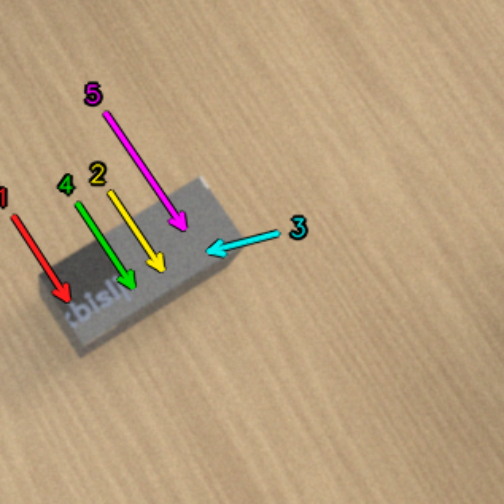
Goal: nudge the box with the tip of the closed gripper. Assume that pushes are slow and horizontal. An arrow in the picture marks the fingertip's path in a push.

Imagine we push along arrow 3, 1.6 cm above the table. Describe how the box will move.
It slides along with almost no turn.
